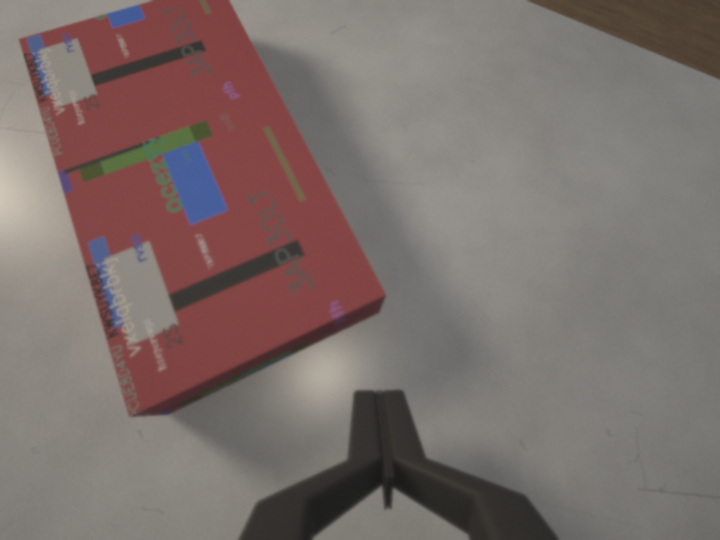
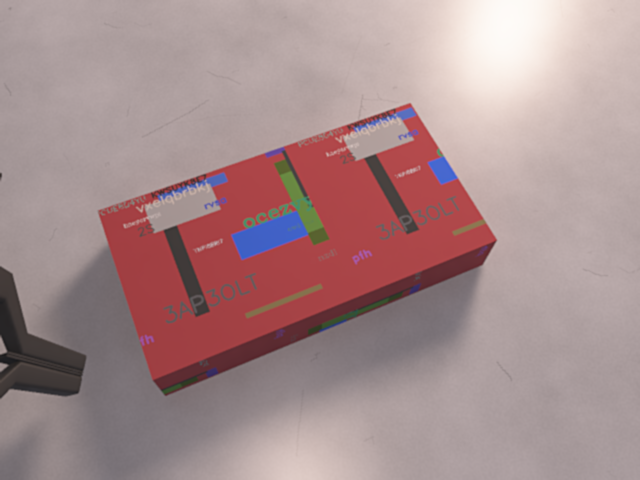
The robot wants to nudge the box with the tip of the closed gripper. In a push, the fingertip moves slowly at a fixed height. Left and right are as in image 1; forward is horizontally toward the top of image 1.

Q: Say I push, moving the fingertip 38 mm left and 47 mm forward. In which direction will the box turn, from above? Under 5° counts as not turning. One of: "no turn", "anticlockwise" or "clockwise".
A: no turn

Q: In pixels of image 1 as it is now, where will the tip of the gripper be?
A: [259, 249]

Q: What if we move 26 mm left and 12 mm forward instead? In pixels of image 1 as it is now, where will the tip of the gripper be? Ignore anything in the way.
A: [289, 362]
